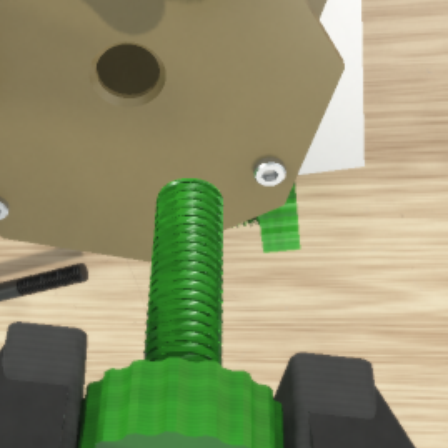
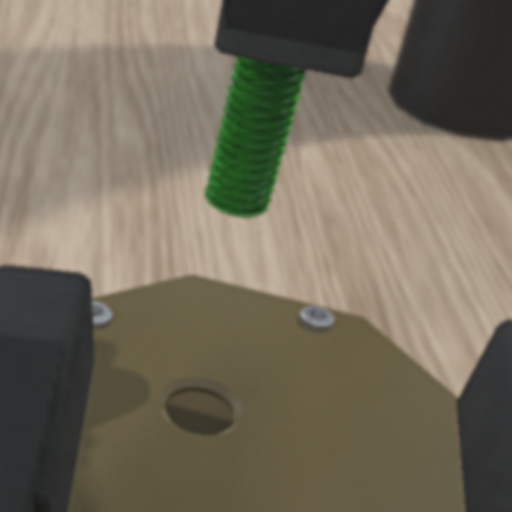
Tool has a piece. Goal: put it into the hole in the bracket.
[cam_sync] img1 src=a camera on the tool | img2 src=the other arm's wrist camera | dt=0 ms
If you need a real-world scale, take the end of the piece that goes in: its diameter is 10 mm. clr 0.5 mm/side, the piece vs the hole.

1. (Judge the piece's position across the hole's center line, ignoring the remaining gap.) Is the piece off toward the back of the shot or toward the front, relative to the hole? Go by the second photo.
Toward the back
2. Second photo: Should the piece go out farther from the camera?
No
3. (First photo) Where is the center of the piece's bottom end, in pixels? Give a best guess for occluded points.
[189, 200]
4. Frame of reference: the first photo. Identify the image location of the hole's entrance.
[127, 75]
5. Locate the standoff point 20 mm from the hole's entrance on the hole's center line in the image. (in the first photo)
[117, 153]
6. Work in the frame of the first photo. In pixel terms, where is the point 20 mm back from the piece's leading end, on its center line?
[184, 310]
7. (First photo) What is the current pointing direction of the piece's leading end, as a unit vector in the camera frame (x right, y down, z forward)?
[0.11, -0.80, 0.59]
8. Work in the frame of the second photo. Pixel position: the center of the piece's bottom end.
[236, 201]
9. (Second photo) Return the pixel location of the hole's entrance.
[201, 405]
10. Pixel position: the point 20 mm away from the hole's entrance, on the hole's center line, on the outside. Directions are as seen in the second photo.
[224, 300]
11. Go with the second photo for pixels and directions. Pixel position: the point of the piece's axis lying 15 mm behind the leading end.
[259, 108]
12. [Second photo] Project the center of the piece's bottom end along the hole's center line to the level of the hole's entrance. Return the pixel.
[201, 358]
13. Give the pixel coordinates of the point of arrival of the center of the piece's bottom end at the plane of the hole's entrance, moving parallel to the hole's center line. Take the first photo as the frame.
[194, 76]
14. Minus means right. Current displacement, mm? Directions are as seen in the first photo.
-11.3 mm
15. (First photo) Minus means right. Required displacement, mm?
11.3 mm
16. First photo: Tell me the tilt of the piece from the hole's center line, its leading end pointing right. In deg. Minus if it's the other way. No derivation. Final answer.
0
